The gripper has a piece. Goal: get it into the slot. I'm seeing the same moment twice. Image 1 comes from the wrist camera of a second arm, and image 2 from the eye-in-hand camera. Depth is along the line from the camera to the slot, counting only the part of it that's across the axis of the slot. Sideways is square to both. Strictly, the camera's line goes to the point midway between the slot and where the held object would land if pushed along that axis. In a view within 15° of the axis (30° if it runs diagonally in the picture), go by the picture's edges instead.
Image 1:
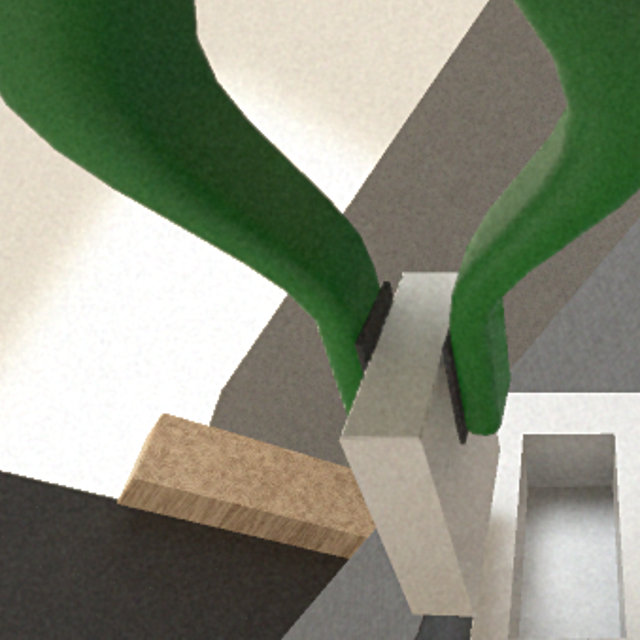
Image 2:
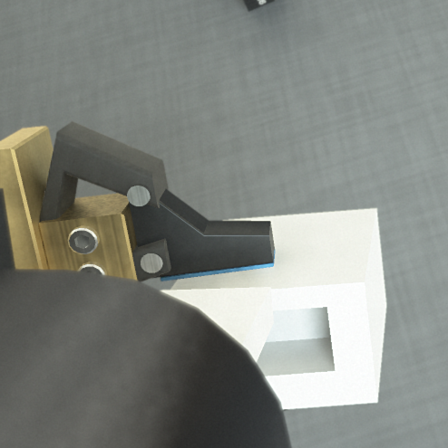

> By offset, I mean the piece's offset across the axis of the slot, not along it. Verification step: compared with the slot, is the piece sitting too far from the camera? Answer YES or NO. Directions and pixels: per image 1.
NO
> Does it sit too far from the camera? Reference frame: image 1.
No.
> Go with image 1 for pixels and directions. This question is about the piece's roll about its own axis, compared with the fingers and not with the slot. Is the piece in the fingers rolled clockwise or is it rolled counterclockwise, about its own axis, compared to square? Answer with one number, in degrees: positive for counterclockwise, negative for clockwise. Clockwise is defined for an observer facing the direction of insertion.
2
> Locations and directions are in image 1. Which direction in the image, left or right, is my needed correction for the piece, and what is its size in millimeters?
Right, 14.7 mm
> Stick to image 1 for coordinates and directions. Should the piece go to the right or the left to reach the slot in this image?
The right
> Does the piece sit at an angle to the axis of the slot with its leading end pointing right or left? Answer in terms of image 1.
Right
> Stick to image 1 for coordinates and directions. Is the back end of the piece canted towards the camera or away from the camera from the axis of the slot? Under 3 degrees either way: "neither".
neither
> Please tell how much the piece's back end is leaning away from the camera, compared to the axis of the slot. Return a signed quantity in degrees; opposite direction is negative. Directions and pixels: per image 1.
0
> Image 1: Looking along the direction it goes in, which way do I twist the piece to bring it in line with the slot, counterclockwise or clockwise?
Twist it 3° counterclockwise.
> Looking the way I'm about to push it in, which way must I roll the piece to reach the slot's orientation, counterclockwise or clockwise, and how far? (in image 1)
Counterclockwise, 3°.
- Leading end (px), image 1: (461, 524)
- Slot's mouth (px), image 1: (568, 523)
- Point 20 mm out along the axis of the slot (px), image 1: (565, 442)
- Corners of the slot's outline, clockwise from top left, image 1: (522, 434), (614, 433), (626, 638), (508, 638)
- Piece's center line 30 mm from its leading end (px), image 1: (419, 376)
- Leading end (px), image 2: (216, 306)
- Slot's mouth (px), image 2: (261, 344)
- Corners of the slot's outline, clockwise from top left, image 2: (185, 317), (327, 306), (335, 371), (197, 381)
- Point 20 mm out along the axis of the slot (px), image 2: (240, 396)
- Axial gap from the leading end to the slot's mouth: 0.94 cm
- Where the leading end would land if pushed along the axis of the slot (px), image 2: (227, 286)
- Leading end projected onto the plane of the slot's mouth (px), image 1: (468, 559)
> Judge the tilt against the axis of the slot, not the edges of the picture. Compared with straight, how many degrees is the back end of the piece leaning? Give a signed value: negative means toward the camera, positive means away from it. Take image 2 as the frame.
-2°
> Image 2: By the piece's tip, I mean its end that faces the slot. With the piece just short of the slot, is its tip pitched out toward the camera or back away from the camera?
Back away from the camera
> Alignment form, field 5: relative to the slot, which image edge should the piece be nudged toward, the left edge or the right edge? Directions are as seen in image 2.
Right edge
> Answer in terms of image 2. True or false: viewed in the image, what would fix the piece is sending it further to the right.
True
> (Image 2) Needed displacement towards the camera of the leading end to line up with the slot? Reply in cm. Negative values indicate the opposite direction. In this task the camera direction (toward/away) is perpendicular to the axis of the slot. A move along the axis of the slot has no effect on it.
-0.94
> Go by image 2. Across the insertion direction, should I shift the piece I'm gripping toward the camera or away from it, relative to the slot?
I should shift it away from the camera.
